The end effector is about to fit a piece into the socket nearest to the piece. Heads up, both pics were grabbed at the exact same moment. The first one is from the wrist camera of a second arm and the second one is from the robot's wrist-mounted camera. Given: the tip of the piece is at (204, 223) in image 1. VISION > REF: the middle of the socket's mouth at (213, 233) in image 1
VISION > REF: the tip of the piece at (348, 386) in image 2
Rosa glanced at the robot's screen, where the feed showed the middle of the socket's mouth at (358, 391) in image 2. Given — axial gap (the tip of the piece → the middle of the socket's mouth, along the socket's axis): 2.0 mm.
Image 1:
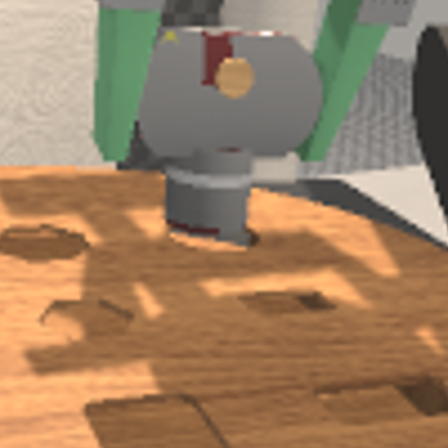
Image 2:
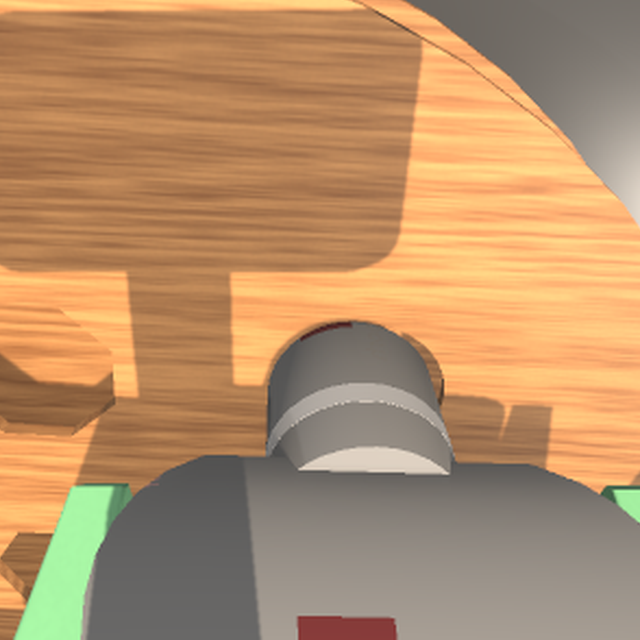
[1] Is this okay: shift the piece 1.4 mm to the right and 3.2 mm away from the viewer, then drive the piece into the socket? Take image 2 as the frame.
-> No. Tilt the piece's back end 2° to the left and 4° away from the viewer, pivoting on its leading end. Then make that move, and push it straight in.
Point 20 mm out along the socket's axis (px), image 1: (219, 169)
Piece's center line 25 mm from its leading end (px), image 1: (212, 142)
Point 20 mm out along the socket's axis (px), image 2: (368, 505)
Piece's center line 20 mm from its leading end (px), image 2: (362, 494)
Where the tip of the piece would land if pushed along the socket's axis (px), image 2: (347, 376)
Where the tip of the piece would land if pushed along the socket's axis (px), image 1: (204, 230)
